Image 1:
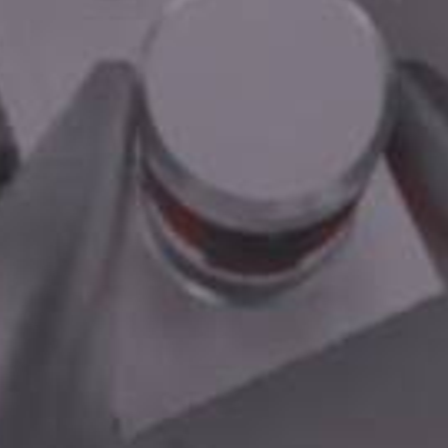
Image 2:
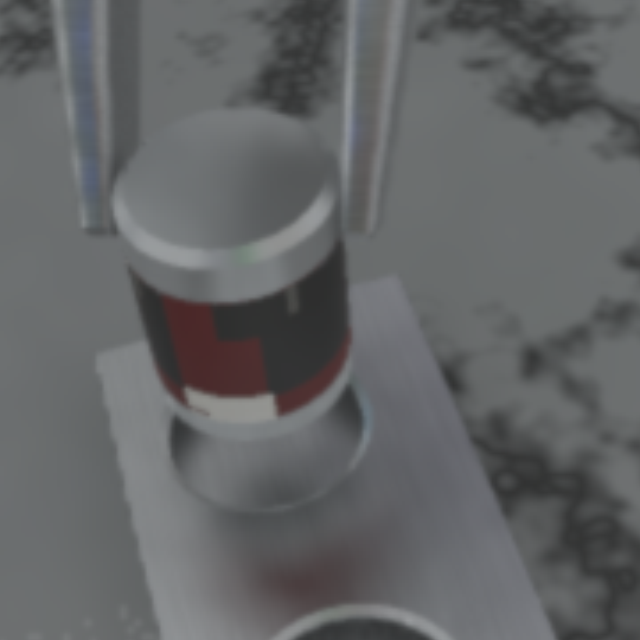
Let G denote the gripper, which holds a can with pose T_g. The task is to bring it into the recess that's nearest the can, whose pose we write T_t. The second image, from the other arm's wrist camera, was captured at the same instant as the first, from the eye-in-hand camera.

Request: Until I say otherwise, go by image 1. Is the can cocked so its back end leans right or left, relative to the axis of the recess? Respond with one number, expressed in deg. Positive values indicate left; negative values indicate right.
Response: 1

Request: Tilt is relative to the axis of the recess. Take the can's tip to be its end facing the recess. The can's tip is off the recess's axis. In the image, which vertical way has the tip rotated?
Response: Down

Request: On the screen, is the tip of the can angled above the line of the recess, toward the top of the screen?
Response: No

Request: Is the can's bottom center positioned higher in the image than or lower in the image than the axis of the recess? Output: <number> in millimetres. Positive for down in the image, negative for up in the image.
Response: 1.1

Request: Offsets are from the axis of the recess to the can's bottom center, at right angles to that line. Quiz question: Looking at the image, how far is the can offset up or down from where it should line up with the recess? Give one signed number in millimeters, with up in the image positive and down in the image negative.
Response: -1.1 mm

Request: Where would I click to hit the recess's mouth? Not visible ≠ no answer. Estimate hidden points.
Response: (245, 189)

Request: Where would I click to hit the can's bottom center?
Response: (250, 177)

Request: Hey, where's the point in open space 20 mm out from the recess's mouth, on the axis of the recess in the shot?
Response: (252, 165)

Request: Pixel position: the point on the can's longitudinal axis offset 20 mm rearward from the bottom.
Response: (255, 143)

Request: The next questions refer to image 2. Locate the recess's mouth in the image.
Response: (264, 423)

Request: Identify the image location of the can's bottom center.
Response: (255, 366)

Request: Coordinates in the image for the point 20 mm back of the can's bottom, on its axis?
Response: (243, 295)

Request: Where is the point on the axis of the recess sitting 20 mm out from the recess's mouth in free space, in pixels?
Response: (252, 356)

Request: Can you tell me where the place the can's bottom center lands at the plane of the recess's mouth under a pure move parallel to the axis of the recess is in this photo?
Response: (265, 419)

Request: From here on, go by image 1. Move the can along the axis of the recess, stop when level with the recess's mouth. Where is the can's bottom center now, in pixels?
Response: (245, 195)
